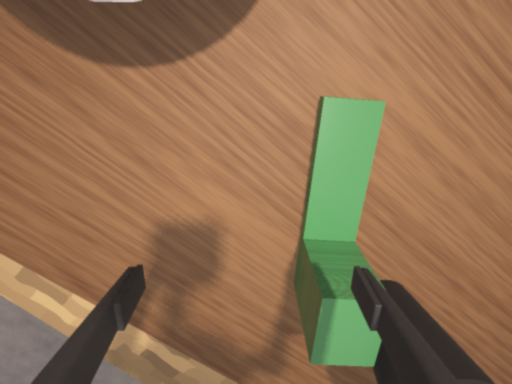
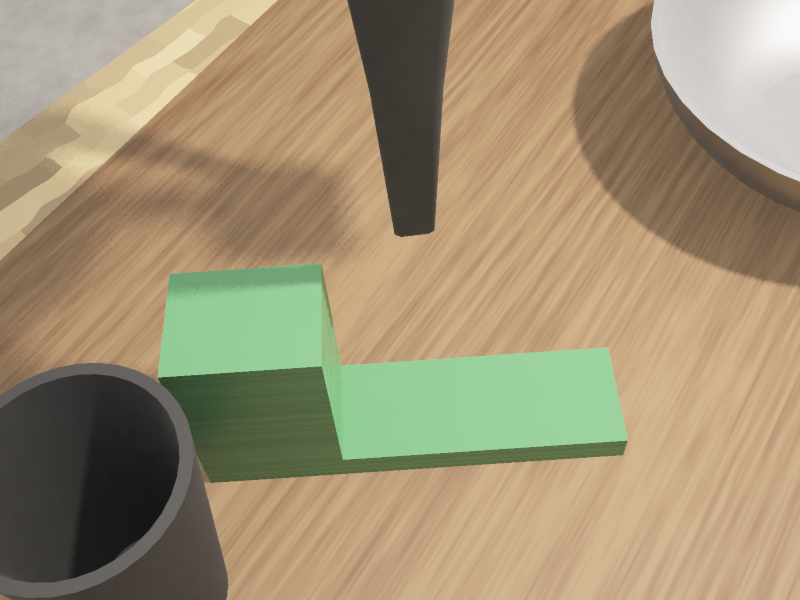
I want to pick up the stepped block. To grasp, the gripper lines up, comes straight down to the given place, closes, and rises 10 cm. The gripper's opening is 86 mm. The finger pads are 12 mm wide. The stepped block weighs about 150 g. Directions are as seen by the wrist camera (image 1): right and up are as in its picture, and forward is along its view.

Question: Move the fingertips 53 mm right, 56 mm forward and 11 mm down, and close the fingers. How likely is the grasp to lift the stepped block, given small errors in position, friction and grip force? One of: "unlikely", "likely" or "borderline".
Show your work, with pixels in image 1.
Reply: Open fingertips: [267, 267] and [408, 268]
Their height above the table: 44 mm
Way in: clear.
The fingers overlap it by 27 mm from their tips.
Width at the pads: 36 mm
Once gripped, the pads press on it head-on.
Weight: about 150 g
Center of mass: [334, 262], 6 mm horizontally from the middle of where it's gripped
The pads can hold that.
Answer: likely

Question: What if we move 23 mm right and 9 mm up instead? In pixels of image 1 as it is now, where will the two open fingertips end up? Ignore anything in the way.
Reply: [201, 253] and [407, 254]

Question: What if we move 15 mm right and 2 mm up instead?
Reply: [182, 270] and [388, 271]

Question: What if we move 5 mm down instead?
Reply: [144, 287] and [351, 288]

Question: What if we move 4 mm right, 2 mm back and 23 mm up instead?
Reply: [153, 220] and [363, 222]

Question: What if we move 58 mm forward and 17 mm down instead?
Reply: [180, 276] and [321, 277]

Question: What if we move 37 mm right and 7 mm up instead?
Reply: [234, 259] and [440, 261]

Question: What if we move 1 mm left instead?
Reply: [141, 275] and [348, 277]
